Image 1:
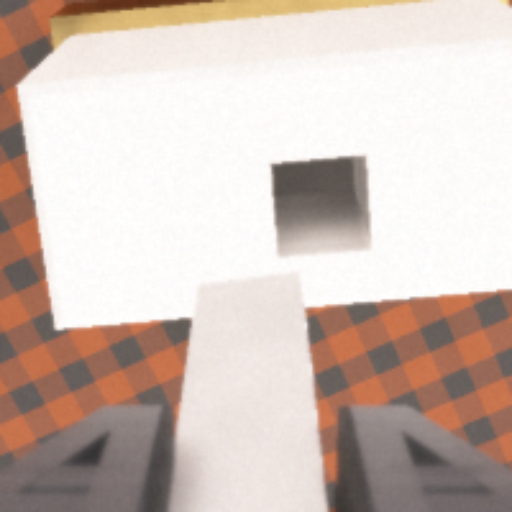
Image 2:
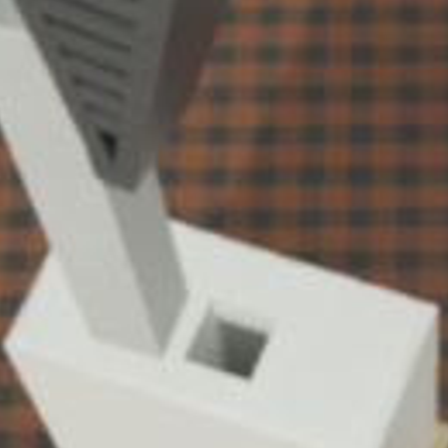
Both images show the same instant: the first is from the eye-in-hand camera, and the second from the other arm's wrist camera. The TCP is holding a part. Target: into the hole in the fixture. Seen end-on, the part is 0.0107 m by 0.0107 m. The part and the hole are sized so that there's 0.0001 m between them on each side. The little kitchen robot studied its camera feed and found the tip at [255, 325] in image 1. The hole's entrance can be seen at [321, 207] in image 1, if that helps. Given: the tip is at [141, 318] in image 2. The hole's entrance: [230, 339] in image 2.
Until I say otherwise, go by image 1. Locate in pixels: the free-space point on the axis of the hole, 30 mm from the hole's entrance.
[335, 279]

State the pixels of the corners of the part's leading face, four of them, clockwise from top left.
[197, 282], [300, 269], [312, 366], [212, 379]

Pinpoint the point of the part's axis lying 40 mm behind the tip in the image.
[255, 479]

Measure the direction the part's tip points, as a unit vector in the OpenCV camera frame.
[0.00, -0.41, 0.91]

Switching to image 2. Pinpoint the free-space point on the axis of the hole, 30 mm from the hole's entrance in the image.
[204, 235]

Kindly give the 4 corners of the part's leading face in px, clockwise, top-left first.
[119, 275], [190, 295], [163, 361], [91, 340]

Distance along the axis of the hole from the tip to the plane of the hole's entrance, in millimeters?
16 mm

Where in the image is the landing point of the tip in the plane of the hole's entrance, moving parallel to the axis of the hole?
[158, 369]

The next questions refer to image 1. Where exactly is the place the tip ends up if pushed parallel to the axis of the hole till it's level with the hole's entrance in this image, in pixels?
[255, 283]

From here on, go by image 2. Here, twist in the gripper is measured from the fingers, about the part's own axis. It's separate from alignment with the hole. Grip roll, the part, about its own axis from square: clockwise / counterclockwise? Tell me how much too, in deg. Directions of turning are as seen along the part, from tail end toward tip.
Counterclockwise, 7.6°

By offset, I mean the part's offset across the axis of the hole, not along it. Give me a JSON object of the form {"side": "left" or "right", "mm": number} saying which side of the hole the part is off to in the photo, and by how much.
{"side": "left", "mm": 11}

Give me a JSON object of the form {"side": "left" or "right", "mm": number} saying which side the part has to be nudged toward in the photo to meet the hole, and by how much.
{"side": "right", "mm": 11}

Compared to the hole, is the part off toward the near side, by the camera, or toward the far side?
Toward the near side, 1 mm.
